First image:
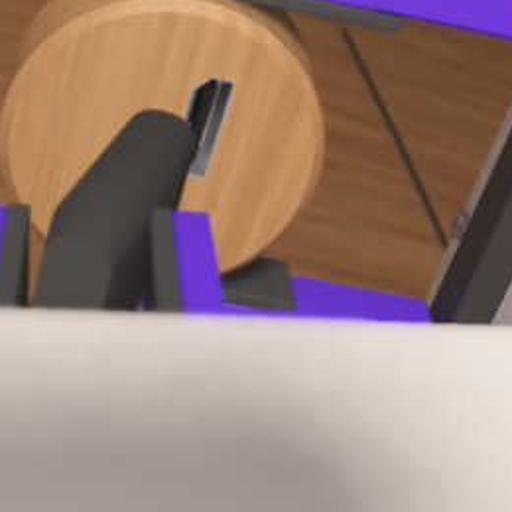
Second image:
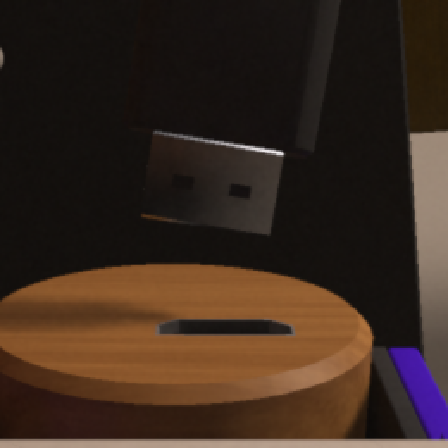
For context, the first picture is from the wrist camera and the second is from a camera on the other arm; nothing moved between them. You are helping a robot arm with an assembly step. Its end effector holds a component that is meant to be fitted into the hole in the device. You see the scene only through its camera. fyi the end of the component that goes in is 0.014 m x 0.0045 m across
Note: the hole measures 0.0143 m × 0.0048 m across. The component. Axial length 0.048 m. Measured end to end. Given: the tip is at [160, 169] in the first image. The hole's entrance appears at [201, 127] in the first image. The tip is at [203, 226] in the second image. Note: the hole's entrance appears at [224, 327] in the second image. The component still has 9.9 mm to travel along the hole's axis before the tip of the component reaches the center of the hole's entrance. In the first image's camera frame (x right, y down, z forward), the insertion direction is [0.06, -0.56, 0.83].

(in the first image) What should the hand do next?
Swing the component's tail end 10° right and 12° to the far side, pivoting on its tip. Shift the component 5.4 mm right and 0.9 mm to the near side. Then push it straight in.
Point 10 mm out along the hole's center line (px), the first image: [202, 162]
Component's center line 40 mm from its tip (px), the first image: [85, 283]
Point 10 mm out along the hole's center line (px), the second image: [226, 236]
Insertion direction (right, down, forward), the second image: [0.00, 0.92, 0.39]
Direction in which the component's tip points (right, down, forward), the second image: [-0.16, 0.97, 0.17]
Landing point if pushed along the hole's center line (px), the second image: [202, 312]
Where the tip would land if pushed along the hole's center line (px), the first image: [160, 134]

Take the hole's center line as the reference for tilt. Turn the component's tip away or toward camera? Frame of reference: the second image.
away

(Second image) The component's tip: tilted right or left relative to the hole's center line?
Left

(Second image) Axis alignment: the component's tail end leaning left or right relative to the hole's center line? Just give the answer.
Right
